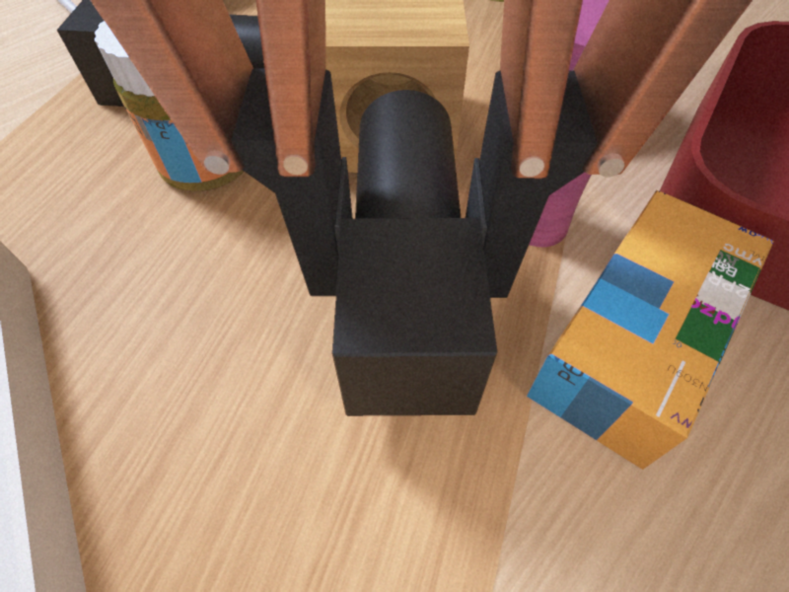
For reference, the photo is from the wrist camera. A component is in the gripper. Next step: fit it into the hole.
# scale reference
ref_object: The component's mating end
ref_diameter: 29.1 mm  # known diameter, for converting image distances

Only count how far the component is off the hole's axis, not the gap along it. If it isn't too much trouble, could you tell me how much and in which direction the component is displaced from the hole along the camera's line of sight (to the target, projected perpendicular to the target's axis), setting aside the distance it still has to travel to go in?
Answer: 2.3 mm toward the camera
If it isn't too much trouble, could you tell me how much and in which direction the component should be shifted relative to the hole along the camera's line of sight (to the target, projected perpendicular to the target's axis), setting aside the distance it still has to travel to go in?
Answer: 2.3 mm away from the camera
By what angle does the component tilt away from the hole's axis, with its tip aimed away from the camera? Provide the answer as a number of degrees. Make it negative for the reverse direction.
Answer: 0
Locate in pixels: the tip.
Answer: [405, 131]
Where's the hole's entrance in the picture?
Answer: [389, 118]
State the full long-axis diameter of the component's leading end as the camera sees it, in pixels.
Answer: 92 px
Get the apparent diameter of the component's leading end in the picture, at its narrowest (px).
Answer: 76 px
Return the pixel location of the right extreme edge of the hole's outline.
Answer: [434, 119]
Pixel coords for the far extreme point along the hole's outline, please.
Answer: [390, 154]
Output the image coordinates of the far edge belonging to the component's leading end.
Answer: [404, 166]
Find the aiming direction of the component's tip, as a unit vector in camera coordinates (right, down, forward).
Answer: [-0.01, -0.83, 0.56]
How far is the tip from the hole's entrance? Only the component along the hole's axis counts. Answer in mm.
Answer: 9.2 mm
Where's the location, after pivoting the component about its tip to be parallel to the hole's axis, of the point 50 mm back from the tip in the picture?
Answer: [406, 253]
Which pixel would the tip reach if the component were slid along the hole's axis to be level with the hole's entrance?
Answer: [405, 112]
